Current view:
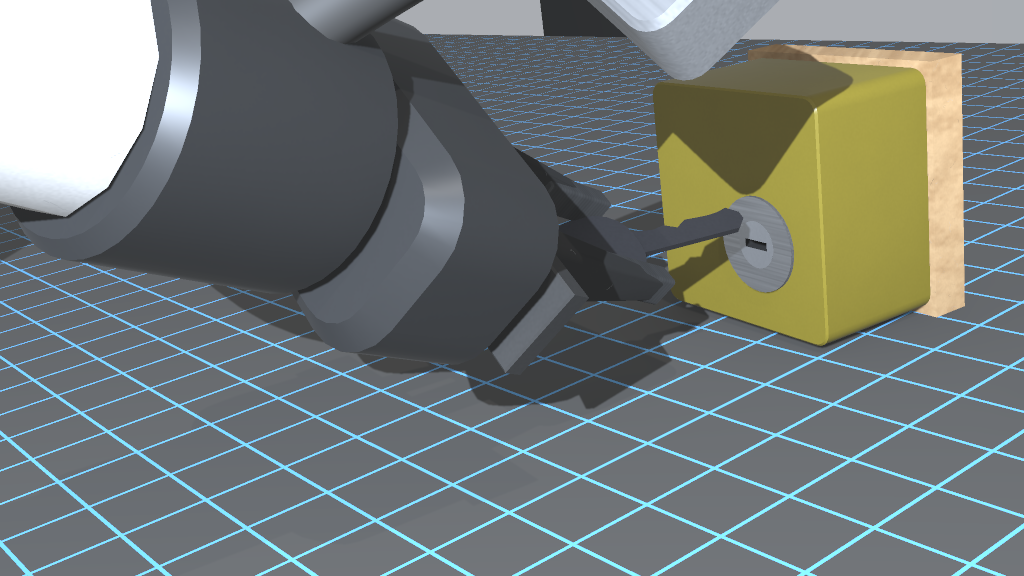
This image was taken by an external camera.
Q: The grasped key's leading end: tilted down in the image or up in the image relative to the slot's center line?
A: down
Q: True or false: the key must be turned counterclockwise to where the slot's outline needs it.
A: True
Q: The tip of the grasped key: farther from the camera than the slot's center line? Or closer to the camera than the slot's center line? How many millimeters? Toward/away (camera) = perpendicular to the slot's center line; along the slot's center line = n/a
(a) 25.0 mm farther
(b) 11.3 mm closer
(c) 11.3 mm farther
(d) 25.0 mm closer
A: b
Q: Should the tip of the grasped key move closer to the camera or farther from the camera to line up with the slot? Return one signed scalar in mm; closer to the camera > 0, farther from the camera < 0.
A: -11.3
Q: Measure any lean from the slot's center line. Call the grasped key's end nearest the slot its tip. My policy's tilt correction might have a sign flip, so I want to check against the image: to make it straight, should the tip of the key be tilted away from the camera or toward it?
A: The tip should be tilted away from the camera.
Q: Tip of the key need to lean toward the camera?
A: No
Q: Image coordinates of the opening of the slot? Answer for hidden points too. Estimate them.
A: [756, 244]
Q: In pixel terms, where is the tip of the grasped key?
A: [740, 217]
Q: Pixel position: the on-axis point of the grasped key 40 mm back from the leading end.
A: [616, 249]
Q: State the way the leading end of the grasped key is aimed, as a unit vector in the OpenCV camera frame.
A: [0.89, -0.24, 0.38]
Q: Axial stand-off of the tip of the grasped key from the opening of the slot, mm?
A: 11.6 mm
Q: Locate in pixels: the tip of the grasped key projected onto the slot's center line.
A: [725, 254]
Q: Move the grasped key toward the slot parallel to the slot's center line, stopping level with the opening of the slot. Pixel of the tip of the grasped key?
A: [770, 207]
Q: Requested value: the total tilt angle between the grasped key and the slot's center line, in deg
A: 6 degrees
